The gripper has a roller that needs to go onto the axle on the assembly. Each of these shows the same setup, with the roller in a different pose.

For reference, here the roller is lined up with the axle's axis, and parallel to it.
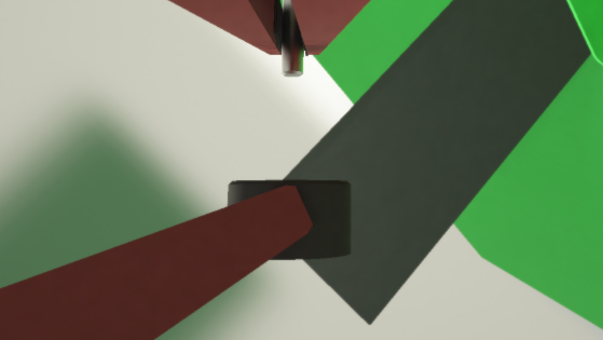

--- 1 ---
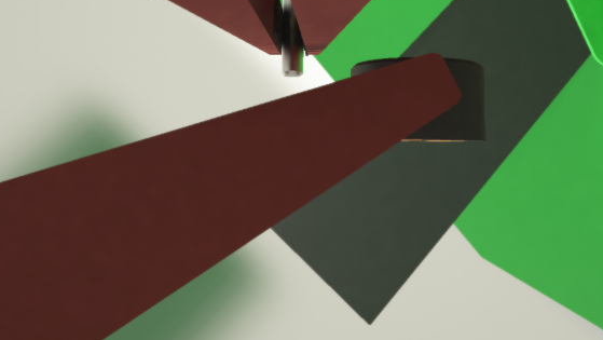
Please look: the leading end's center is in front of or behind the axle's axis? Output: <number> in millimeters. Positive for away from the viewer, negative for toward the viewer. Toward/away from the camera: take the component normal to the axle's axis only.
-14.5
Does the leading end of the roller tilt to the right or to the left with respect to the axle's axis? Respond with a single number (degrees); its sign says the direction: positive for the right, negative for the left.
1
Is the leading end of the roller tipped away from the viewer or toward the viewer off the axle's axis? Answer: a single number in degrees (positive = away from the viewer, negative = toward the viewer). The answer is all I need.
-4
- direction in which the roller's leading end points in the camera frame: [0.01, -0.99, 0.17]
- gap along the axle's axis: 1.1 mm

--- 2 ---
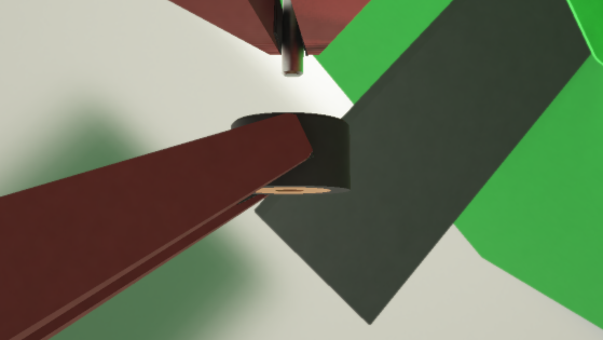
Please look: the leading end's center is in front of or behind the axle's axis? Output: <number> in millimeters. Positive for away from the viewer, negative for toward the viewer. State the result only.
1.6
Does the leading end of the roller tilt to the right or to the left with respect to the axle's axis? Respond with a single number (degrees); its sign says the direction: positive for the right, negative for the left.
0
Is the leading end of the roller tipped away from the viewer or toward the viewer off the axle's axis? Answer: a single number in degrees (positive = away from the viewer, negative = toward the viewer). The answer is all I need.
4
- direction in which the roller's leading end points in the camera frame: [-0.01, -0.95, 0.31]
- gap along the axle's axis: 10.8 mm

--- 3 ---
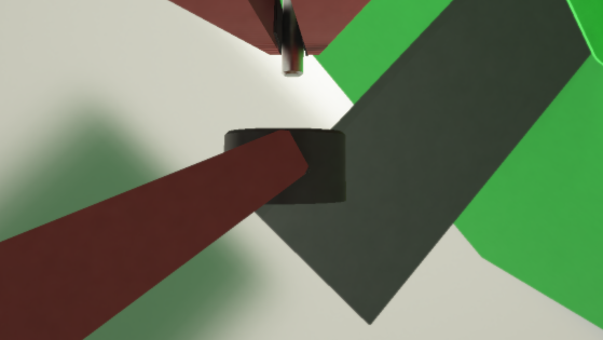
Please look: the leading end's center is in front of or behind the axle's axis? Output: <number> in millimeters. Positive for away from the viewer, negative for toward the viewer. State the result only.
-0.7
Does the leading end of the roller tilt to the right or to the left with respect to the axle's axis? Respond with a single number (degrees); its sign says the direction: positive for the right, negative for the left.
0
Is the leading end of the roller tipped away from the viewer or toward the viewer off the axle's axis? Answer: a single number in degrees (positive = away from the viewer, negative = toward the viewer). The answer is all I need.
-2
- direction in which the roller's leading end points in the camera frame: [0.00, -0.98, 0.21]
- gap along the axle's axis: 13.0 mm

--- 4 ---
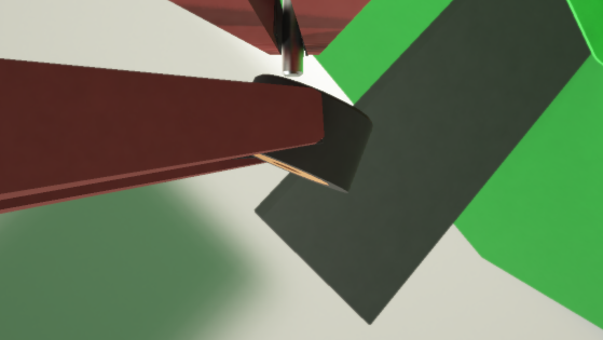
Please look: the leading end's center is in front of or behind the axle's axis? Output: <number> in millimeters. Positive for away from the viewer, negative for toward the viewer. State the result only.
-10.8
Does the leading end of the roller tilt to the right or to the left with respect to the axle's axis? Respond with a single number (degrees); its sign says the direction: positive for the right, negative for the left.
22
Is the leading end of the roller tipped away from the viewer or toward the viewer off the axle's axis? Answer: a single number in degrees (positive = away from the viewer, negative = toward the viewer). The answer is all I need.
1
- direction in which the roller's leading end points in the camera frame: [0.37, -0.89, 0.27]
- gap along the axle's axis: 7.4 mm

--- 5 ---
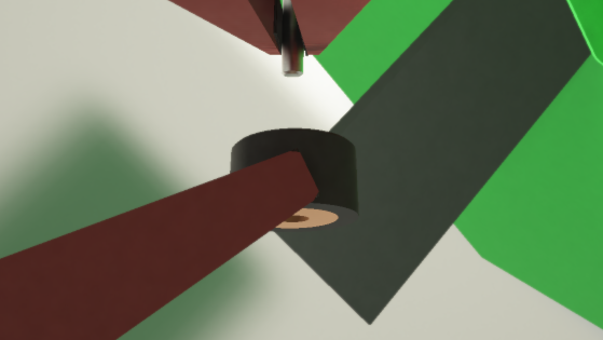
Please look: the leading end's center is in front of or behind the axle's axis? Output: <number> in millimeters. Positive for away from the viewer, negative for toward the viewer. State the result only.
-3.4
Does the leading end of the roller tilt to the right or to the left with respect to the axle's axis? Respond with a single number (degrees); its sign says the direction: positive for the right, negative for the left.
-1
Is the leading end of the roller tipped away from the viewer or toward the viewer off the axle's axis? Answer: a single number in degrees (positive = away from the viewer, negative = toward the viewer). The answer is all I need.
15
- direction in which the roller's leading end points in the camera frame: [-0.03, -0.88, 0.48]
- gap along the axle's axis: 16.9 mm

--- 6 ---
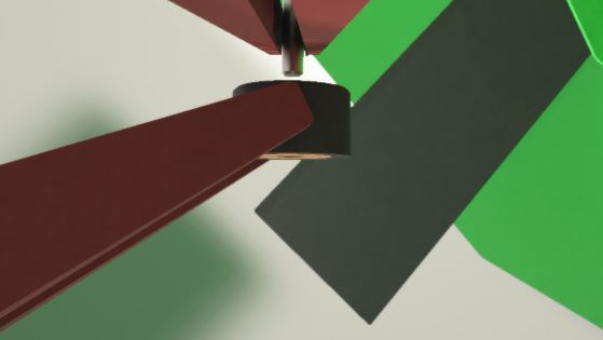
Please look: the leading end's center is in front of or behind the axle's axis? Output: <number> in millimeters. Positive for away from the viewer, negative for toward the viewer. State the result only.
-0.1
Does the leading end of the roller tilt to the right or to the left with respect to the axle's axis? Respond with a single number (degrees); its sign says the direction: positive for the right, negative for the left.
0
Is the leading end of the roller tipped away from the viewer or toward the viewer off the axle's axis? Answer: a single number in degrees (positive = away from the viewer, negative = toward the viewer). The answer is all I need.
0
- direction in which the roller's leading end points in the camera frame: [0.00, -0.97, 0.24]
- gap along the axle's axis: 3.4 mm

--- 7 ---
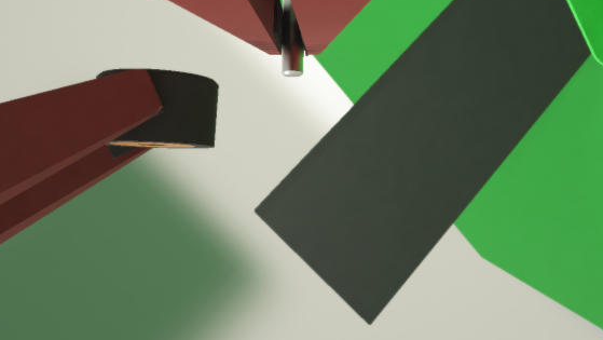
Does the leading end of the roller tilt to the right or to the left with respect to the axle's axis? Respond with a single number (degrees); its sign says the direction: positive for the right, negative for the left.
1
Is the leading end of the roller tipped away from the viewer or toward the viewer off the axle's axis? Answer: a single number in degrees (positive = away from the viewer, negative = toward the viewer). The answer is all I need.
-1
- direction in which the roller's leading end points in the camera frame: [0.02, -0.97, 0.22]
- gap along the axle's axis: 0.9 mm
